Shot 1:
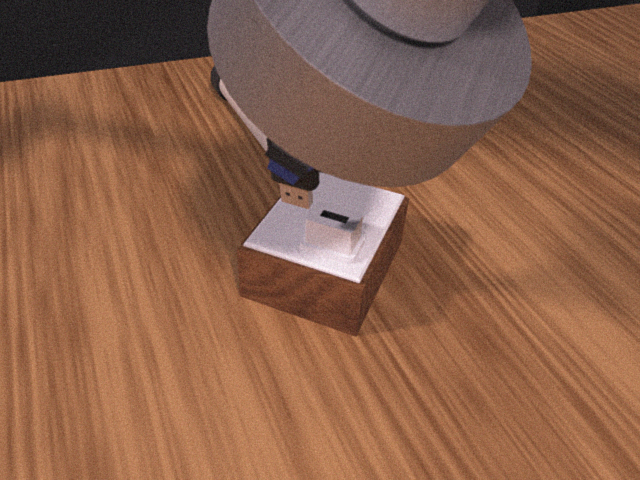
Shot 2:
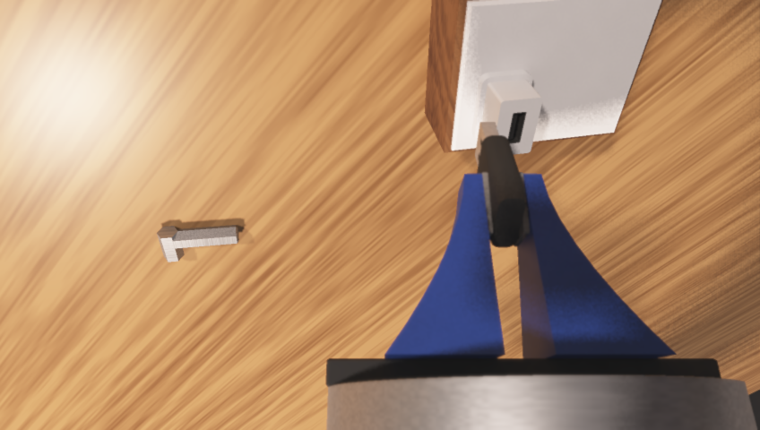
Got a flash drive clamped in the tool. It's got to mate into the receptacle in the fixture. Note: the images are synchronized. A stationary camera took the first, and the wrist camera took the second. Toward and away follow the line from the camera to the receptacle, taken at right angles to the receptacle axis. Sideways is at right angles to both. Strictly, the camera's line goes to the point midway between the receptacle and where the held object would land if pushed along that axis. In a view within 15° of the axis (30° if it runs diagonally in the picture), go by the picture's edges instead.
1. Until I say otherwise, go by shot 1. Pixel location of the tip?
(297, 202)
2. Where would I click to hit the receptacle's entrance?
(334, 216)
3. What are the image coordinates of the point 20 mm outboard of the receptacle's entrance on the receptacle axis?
(337, 178)
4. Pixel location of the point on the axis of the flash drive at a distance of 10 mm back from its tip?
(295, 184)
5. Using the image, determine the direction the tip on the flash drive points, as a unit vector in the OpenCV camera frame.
[0.02, 0.63, 0.78]
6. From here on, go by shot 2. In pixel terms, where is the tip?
(484, 138)
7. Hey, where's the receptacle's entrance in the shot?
(516, 128)
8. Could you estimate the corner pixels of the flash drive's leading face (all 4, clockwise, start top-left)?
(479, 121), (495, 121), (489, 155), (474, 155)
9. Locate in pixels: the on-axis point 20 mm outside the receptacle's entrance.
(541, 162)
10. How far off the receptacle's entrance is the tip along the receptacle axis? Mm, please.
18 mm
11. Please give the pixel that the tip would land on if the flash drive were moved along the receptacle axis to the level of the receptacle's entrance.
(466, 108)
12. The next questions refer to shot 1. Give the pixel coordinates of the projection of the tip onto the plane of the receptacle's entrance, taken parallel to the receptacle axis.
(296, 235)
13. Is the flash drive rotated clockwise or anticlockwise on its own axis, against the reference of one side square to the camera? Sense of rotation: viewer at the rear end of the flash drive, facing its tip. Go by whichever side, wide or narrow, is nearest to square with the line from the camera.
clockwise
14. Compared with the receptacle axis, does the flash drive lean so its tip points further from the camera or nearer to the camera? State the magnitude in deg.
10° further
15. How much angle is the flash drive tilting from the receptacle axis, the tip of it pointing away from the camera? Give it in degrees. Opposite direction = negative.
10
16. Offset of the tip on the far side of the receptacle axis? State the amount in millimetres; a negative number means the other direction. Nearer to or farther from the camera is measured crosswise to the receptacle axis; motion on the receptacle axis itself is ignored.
-14
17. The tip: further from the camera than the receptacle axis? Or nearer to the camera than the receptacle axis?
nearer
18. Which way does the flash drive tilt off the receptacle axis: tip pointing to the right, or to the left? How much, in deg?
4° right
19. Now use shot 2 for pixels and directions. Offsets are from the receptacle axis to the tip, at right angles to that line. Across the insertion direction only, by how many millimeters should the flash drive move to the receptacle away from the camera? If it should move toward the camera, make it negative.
+19 mm
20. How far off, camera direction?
19 mm too close to the camera.
